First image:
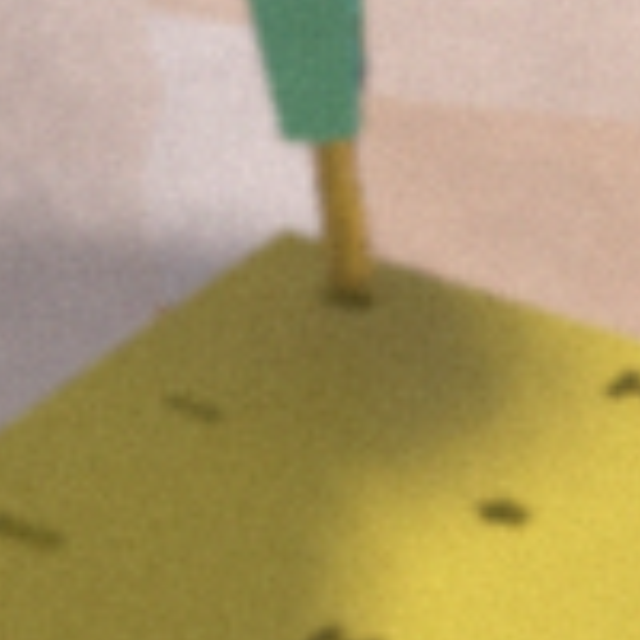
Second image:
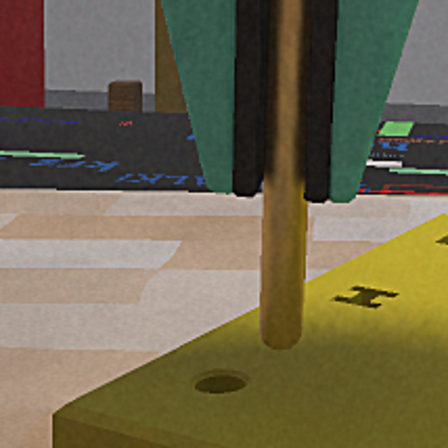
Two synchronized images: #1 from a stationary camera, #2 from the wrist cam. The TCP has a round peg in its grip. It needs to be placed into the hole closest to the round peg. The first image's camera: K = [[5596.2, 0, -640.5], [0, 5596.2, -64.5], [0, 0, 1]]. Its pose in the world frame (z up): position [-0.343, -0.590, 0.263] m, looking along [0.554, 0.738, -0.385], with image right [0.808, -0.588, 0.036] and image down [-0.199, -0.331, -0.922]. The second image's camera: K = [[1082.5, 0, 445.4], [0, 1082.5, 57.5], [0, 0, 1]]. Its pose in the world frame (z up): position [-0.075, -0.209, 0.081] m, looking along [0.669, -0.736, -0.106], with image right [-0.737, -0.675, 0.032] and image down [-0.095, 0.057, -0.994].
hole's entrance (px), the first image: x=347, y=295
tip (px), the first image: x=352, y=287
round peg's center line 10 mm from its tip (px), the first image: x=339, y=190
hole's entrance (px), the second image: x=220, y=381
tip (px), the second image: x=280, y=346
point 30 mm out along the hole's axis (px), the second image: x=223, y=85
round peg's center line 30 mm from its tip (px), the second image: x=290, y=65
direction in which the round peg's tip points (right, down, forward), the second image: [-0.08, 0.94, 0.32]
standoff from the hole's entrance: 3.7 mm
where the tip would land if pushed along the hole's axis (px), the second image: x=279, y=381
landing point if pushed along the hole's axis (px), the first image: x=348, y=323
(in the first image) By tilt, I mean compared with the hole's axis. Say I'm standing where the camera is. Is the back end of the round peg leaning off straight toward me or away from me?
Toward
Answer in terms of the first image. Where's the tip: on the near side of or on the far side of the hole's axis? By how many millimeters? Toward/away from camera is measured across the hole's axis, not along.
near side, 5.9 mm
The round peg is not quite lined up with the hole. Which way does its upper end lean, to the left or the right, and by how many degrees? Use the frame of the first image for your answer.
To the left, 13°
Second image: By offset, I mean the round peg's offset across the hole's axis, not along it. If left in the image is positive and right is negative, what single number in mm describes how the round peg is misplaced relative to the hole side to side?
-5.9 mm
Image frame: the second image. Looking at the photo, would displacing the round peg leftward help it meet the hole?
Yes
